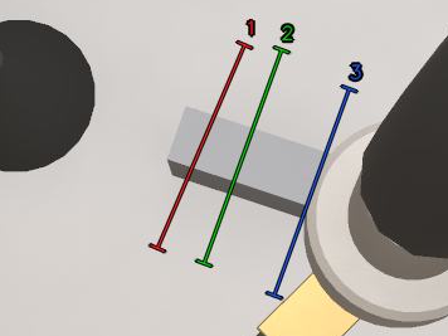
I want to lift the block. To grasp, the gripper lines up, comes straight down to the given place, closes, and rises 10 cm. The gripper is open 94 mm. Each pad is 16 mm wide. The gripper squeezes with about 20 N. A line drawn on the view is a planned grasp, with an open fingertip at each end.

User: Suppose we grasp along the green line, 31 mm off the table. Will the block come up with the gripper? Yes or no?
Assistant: Yes
